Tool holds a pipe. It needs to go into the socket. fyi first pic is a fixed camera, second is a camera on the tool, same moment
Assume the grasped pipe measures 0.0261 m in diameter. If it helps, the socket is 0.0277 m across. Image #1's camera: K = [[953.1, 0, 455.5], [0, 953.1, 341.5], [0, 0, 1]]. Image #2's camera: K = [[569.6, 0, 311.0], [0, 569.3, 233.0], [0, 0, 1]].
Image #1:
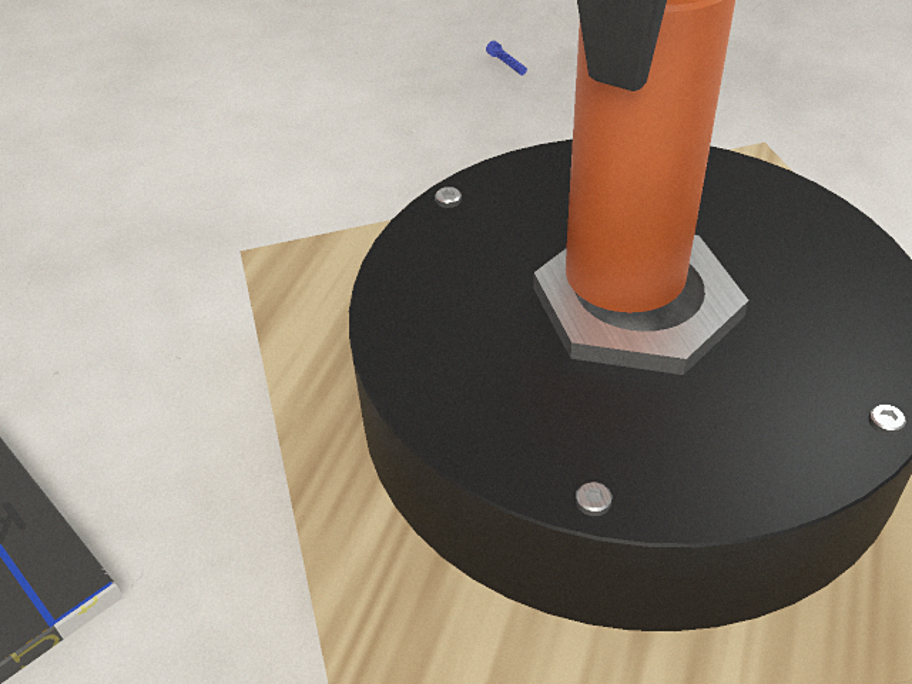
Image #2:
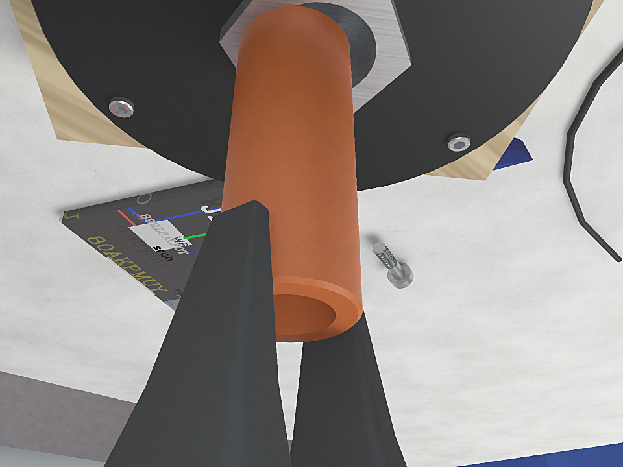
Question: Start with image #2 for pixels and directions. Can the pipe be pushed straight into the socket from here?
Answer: Not yet. Shift the pipe 5 mm right. Then push it straight in.
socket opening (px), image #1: x=639, y=286
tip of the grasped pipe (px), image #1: x=625, y=271
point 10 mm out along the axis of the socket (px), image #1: x=643, y=250
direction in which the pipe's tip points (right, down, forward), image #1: [0.04, 0.71, 0.71]
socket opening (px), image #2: x=317, y=53
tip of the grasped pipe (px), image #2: x=294, y=54
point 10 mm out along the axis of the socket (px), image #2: x=317, y=83
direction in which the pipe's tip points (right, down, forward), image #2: [0.00, -0.84, 0.54]
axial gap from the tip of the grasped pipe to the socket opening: 0 mm
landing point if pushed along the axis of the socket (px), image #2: x=294, y=54
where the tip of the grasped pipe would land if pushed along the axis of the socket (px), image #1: x=625, y=271
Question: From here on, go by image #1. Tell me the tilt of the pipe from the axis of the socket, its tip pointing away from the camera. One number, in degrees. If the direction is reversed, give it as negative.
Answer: 0
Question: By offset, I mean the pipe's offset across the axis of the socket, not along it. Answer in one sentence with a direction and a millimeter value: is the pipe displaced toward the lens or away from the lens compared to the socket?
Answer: It is displaced 4 mm away from the lens.
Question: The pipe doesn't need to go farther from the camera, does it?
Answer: No, it doesn't.
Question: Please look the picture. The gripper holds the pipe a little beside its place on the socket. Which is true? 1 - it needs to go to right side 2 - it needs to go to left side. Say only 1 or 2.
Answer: 1
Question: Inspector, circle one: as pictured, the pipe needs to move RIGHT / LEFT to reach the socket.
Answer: Right
